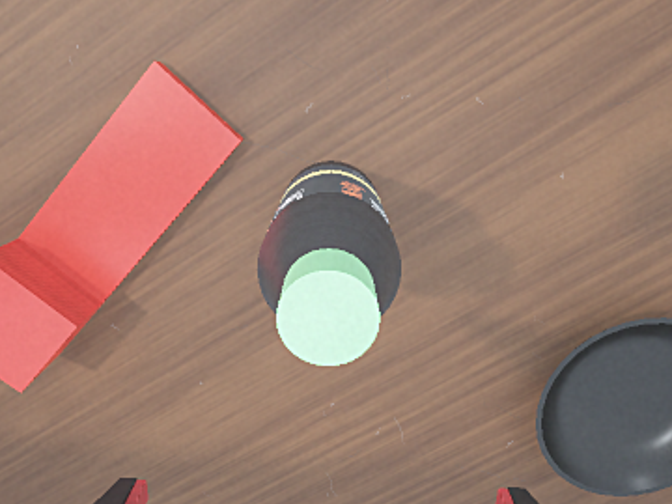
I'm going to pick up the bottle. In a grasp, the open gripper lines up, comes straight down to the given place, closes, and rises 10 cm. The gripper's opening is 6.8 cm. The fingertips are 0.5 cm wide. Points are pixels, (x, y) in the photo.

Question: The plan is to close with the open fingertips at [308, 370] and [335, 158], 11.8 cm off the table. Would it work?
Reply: Yes
